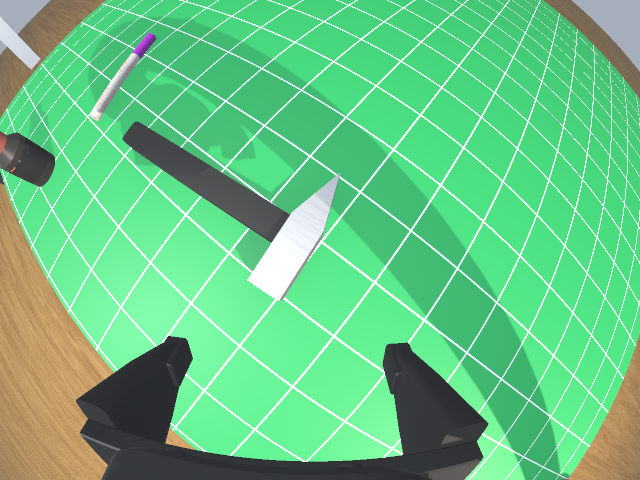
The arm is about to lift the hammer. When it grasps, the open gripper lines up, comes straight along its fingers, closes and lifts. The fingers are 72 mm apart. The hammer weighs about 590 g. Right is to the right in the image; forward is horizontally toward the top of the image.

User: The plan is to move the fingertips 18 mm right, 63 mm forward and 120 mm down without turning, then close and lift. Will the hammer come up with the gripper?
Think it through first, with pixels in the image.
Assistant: Open fingertips: [276, 239] and [367, 240]
Their height above the table: 17 mm
Way in: a finger hits the hammer at [272, 252].
Answer: No
